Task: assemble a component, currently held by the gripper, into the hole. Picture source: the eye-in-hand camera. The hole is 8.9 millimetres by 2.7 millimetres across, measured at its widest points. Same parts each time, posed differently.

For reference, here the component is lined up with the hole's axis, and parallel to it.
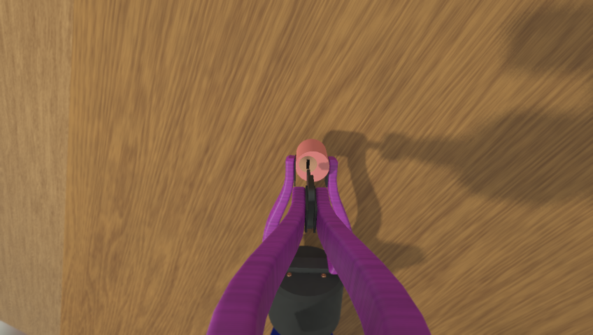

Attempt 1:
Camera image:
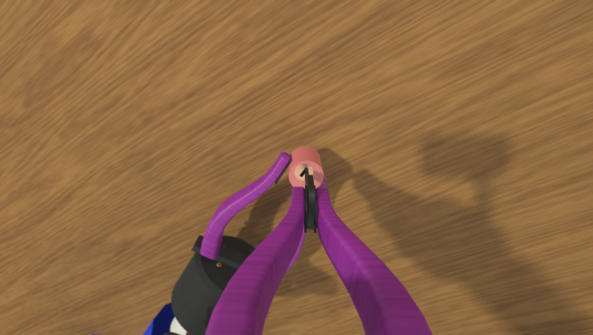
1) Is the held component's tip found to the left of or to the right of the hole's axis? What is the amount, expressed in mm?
2 mm right
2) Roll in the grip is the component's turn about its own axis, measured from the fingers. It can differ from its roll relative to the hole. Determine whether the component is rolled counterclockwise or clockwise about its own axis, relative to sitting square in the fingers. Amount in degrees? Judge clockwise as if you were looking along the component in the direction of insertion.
0 deg
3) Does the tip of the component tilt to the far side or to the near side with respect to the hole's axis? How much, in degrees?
0 deg
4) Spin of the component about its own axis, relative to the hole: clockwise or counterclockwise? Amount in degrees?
32 deg counterclockwise
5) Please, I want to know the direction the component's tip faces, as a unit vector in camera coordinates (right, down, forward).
[-0.02, -0.44, 0.90]
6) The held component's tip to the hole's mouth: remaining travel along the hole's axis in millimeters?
2 mm

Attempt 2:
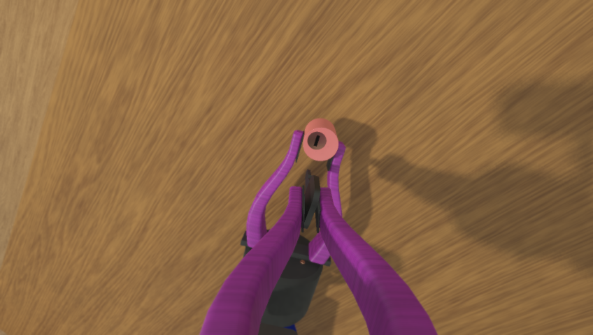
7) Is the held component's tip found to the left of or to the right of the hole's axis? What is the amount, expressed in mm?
6 mm left
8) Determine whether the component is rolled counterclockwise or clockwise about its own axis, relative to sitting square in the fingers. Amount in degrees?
15 deg clockwise
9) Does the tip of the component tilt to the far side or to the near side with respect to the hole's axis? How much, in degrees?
1 deg to the near side
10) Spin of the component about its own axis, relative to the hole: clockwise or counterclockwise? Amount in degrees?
2 deg clockwise
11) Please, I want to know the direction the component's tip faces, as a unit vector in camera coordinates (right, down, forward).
[0.01, -0.43, 0.90]
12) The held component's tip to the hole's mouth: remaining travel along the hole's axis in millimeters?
12 mm

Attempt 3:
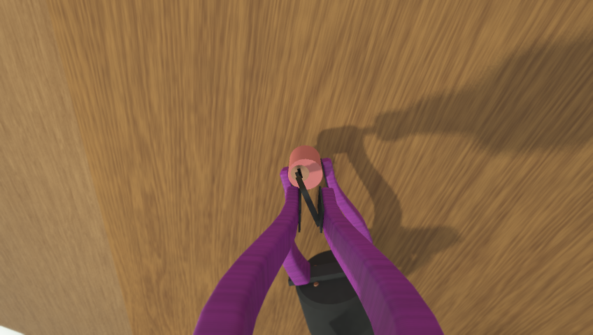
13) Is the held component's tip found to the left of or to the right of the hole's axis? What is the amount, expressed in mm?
2 mm left
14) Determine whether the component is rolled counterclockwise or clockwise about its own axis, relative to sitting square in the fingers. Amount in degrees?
24 deg counterclockwise
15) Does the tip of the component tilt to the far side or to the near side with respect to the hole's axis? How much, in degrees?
3 deg to the far side
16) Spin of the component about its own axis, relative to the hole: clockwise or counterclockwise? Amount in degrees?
8 deg counterclockwise
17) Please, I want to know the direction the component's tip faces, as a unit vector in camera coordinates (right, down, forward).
[-0.19, -0.37, 0.91]
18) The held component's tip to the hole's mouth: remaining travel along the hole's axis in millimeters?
6 mm

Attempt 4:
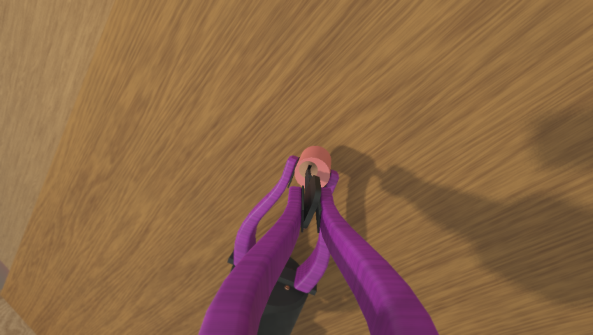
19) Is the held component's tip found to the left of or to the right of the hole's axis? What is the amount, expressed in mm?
0 mm
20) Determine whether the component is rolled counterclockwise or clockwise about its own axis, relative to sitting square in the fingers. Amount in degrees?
17 deg clockwise
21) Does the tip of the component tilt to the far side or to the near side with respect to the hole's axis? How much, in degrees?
1 deg to the near side
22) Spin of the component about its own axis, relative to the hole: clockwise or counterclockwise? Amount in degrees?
1 deg clockwise
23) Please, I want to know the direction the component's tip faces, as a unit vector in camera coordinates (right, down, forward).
[0.01, -0.43, 0.90]
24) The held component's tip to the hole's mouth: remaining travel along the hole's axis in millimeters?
2 mm

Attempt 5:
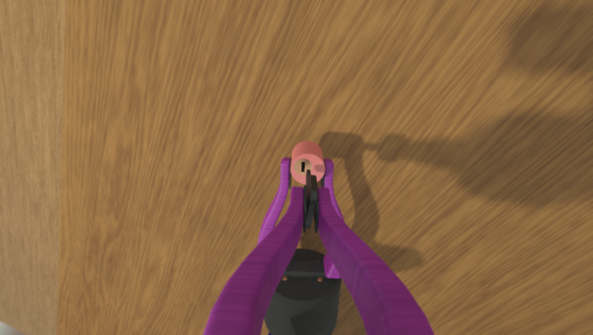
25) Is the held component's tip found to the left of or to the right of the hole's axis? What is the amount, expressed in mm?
4 mm right
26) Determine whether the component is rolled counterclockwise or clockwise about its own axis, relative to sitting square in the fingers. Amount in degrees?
8 deg clockwise
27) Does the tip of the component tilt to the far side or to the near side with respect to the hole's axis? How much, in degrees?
0 deg
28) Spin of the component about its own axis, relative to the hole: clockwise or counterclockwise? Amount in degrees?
8 deg clockwise
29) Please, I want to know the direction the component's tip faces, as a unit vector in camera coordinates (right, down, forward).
[0.01, -0.43, 0.90]
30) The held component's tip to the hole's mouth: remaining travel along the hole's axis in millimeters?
8 mm

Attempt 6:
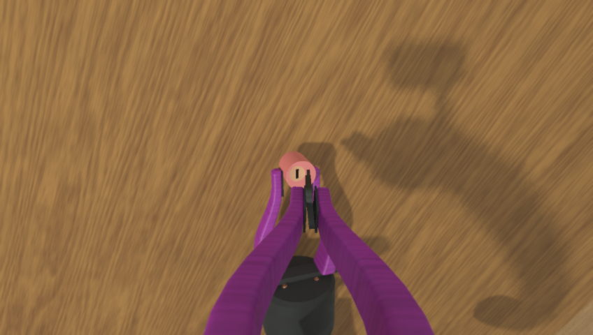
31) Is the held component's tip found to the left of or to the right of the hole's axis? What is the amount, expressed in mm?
1 mm right
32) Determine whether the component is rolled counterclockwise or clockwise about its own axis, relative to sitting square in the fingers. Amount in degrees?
7 deg counterclockwise
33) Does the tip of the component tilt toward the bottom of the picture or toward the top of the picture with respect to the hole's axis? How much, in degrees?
5 deg up
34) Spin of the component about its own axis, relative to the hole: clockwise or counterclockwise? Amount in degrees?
7 deg counterclockwise
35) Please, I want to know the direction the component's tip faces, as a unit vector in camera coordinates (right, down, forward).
[0.01, -0.43, 0.90]
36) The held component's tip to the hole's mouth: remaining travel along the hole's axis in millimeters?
26 mm

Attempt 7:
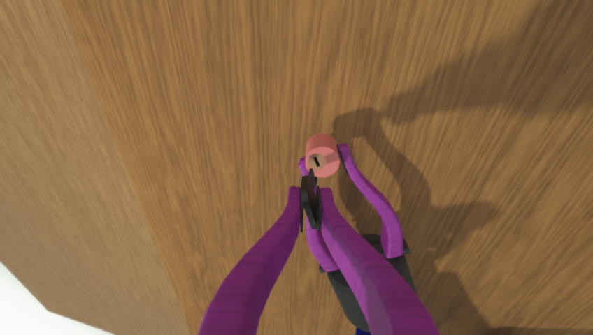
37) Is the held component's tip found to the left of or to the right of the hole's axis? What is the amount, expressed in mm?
4 mm left
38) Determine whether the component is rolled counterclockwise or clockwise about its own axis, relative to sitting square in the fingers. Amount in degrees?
19 deg counterclockwise
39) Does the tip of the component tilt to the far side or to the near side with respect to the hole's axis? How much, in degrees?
0 deg
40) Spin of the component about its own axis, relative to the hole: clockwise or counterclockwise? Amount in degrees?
6 deg clockwise
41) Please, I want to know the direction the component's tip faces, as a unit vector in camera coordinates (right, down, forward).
[0.06, -0.45, 0.89]
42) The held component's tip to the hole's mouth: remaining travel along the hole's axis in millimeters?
10 mm
